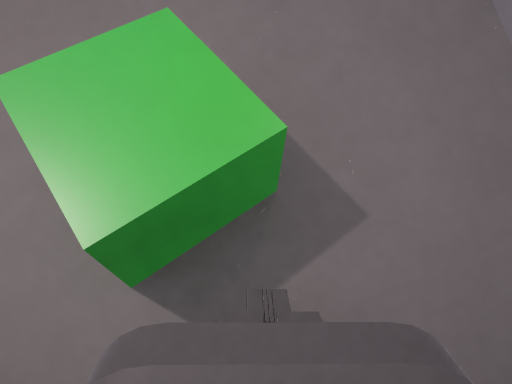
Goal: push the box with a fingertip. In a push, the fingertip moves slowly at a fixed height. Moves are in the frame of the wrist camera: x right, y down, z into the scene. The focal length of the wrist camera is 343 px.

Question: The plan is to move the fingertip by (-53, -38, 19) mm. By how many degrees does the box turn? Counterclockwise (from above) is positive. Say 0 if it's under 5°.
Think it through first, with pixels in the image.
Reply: The push goes from (266, 299) to (166, 216).
In the image, it goes mostly left.
The center of mass is at (150, 141). Projected to the push's height, it's at (154, 153).
The push's line passes below the center of mass.
Pushing left, below the center of mass, turns it clockwise.
Answer: -10

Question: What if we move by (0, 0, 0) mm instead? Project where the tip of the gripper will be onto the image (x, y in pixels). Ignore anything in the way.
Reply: (266, 299)

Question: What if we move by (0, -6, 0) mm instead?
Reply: (266, 286)

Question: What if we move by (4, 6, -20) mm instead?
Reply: (277, 327)

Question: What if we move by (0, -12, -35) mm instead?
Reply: (268, 296)

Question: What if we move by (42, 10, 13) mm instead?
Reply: (346, 310)

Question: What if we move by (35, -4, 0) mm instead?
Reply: (339, 290)
